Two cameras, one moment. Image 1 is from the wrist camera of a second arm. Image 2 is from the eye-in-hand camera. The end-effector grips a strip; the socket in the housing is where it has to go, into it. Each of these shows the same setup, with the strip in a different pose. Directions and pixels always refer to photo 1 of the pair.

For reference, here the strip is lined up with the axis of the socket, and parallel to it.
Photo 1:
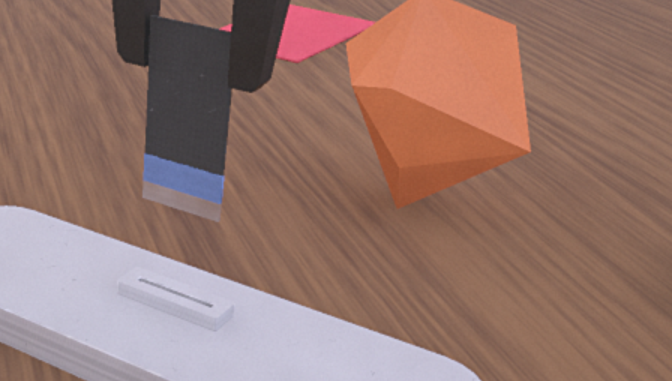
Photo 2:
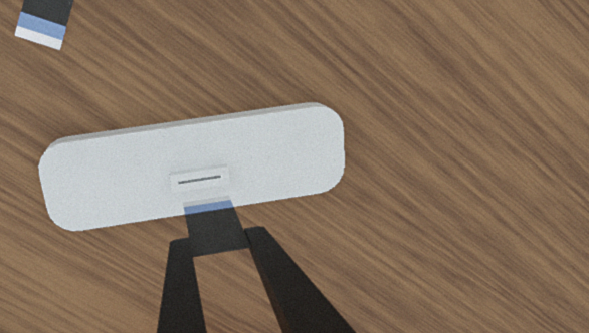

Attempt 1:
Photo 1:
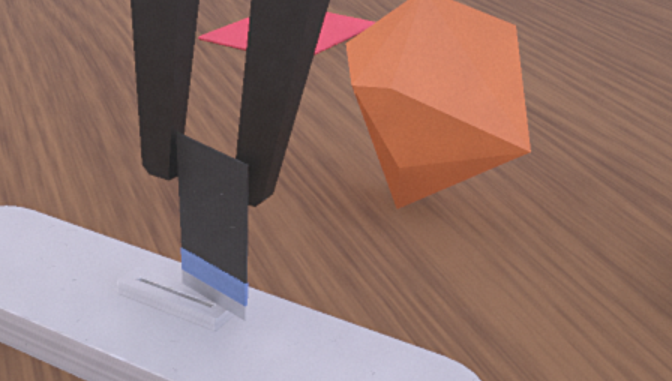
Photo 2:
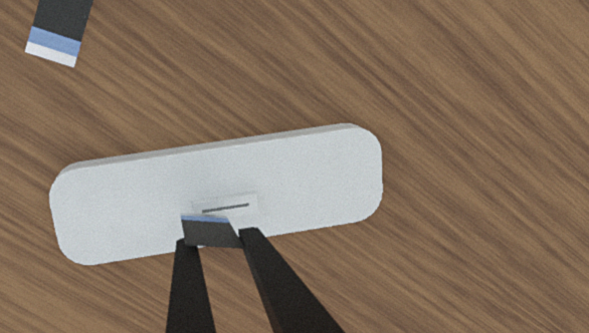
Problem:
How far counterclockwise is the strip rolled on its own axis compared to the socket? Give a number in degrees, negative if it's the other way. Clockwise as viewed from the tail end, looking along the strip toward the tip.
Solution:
-13

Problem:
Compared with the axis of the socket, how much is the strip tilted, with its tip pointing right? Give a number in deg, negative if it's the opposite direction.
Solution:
+5

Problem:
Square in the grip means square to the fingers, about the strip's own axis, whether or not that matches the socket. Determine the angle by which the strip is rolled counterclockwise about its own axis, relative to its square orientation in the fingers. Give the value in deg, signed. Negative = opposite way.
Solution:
-13

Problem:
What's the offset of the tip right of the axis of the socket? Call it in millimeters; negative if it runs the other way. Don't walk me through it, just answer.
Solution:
+8.7
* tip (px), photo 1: (214, 300)

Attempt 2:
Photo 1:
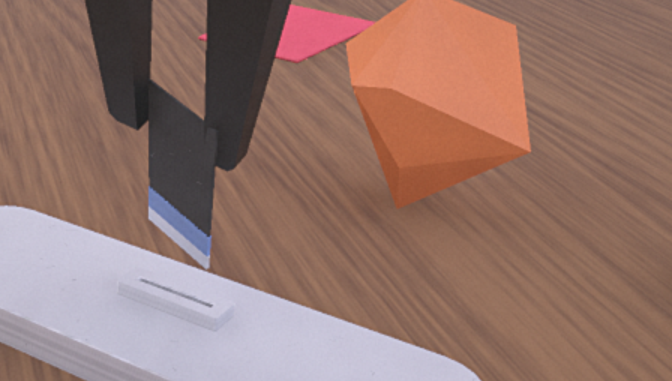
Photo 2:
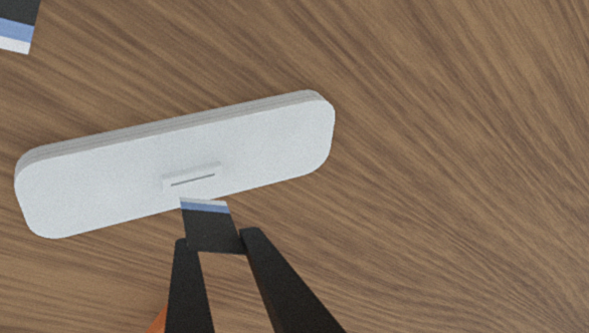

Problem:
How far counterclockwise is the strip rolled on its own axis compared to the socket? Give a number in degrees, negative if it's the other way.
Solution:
-16

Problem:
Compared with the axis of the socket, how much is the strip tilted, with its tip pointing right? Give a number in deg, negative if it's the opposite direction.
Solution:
+1

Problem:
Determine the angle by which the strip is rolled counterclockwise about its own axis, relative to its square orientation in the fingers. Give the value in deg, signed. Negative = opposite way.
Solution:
-16

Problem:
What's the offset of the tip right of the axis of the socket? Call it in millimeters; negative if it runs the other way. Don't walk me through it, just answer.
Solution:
0.0
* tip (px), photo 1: (178, 242)

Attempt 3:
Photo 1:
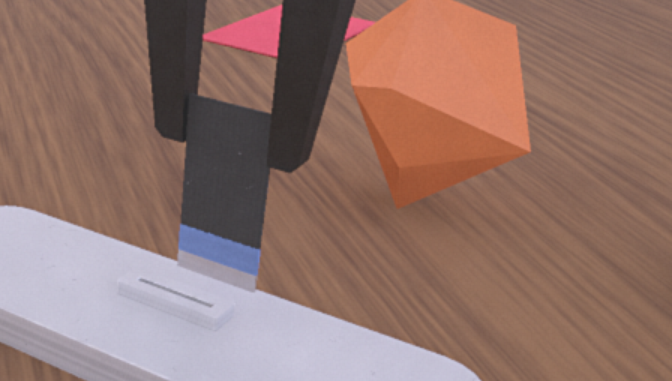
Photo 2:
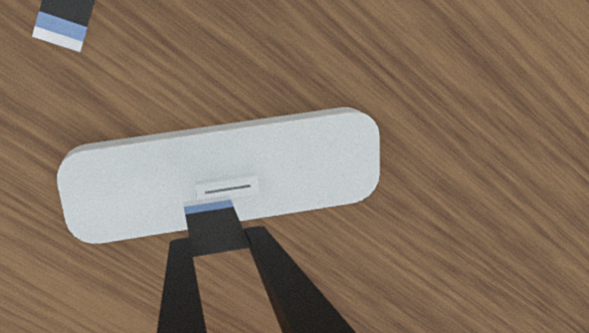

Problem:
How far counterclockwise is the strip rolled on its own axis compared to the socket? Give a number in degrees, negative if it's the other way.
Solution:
0

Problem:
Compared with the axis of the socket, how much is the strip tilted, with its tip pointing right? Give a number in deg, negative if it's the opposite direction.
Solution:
0

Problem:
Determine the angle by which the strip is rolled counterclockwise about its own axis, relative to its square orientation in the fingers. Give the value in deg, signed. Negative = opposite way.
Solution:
0

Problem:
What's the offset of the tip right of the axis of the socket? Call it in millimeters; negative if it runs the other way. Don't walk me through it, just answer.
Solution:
+8.5
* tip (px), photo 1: (215, 278)

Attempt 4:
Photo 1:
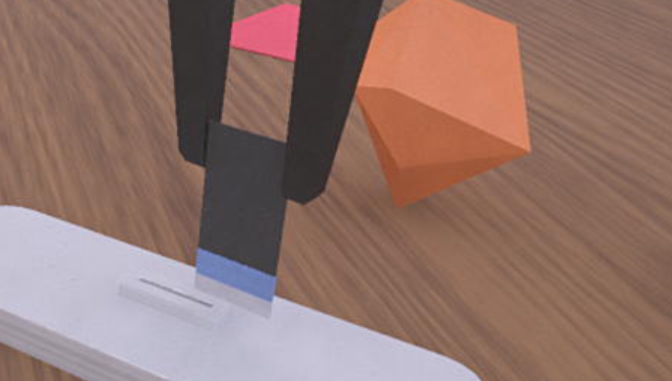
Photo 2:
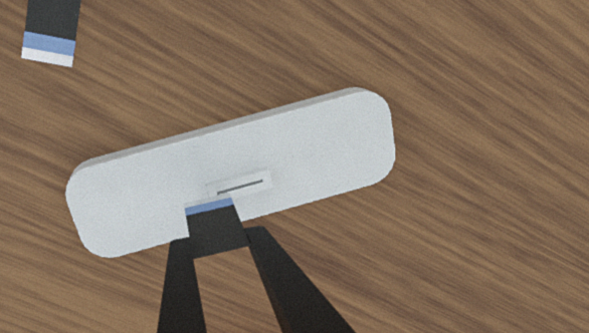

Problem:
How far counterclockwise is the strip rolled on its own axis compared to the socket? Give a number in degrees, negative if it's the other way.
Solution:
-3

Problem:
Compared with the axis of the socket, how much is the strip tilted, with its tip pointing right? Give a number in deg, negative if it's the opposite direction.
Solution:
0

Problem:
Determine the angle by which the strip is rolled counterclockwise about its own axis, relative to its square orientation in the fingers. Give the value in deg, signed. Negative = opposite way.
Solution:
+5

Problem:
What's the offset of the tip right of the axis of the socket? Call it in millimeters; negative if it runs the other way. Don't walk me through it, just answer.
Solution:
+12.3
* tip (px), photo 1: (231, 302)

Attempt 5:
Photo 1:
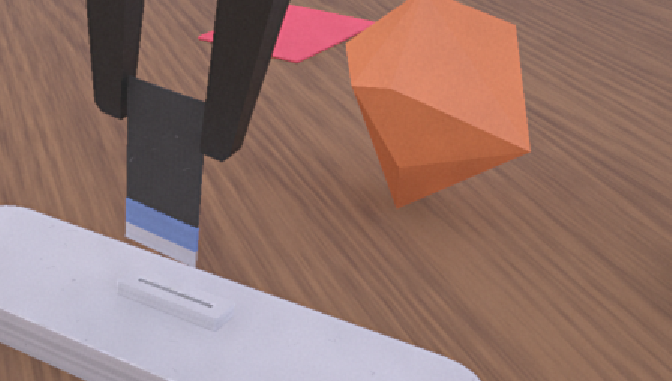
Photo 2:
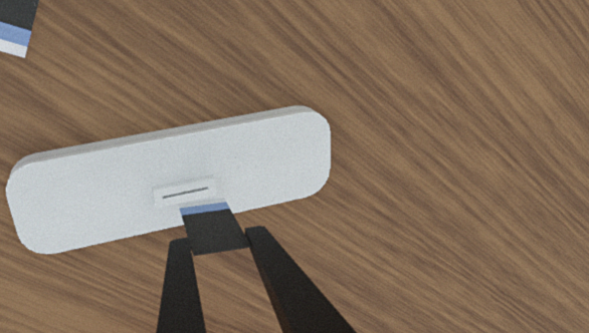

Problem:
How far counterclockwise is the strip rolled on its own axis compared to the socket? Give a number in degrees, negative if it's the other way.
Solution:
-3

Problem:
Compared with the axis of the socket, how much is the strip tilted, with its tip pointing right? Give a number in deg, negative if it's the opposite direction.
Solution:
0

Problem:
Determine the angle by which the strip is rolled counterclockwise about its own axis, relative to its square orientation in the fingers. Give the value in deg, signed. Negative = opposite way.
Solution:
-3

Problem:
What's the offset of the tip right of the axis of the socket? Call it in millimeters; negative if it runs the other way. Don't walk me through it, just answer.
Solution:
-3.8
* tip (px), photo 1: (160, 250)
